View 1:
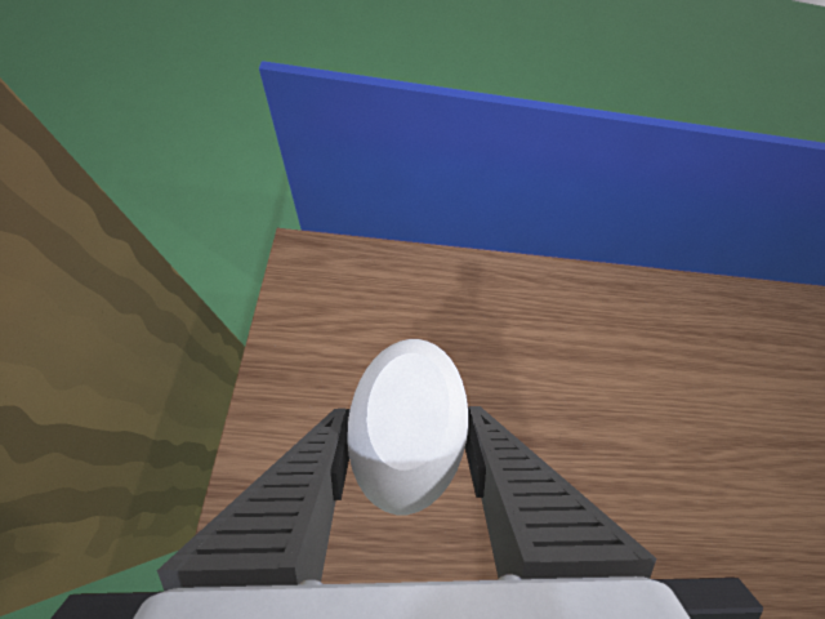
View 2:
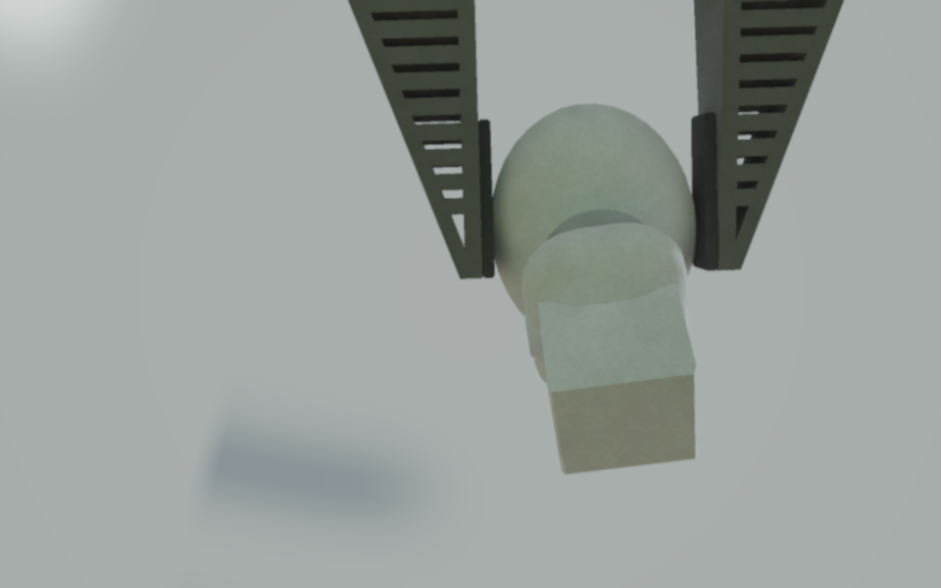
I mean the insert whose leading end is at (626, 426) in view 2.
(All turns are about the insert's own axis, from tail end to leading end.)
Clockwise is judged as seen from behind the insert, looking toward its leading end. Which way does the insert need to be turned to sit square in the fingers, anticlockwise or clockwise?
anticlockwise

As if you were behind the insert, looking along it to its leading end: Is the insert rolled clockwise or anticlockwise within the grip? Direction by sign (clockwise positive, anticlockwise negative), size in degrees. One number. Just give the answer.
8.3

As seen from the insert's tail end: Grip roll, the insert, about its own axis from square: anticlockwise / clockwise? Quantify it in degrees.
clockwise, 8.3°

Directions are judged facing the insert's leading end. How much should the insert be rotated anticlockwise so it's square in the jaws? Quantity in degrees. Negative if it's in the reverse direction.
-8.3
